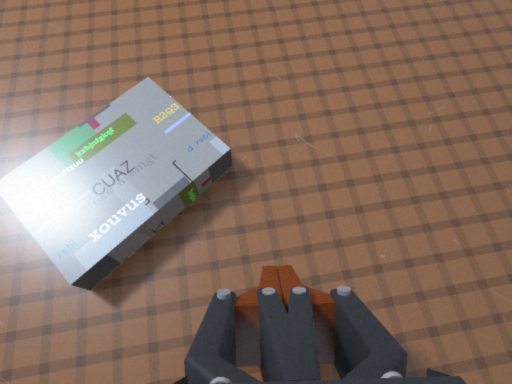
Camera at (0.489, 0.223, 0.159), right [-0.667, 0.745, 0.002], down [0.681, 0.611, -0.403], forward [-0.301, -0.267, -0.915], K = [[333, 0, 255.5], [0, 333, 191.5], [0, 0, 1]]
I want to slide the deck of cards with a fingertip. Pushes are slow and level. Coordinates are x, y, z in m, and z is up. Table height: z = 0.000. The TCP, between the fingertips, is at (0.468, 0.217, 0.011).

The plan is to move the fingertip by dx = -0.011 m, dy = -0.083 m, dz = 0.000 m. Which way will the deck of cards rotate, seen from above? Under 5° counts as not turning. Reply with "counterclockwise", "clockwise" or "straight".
counterclockwise
